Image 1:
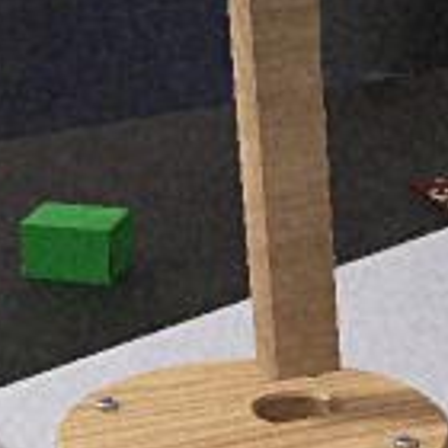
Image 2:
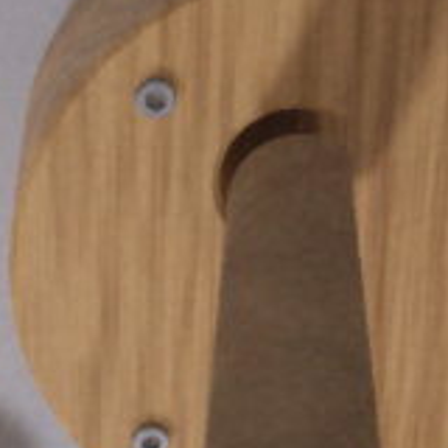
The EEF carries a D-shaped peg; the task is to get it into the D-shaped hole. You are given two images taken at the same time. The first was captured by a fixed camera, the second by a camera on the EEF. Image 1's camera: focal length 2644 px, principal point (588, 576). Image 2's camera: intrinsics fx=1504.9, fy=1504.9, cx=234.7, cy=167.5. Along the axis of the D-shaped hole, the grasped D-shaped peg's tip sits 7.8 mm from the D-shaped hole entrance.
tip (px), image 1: (299, 370)
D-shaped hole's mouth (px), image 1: (298, 407)
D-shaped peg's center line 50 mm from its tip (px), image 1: (281, 122)
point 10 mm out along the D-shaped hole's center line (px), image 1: (297, 361)
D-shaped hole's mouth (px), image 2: (293, 180)
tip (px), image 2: (302, 204)
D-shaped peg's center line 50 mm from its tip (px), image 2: (307, 438)
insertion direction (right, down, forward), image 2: [-0.09, -0.36, 0.93]
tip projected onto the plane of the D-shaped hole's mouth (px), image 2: (293, 178)
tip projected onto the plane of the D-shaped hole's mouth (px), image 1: (299, 407)

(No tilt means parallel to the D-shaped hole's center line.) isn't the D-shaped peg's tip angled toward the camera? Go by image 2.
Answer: no

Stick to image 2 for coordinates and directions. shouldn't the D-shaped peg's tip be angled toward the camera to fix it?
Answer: yes
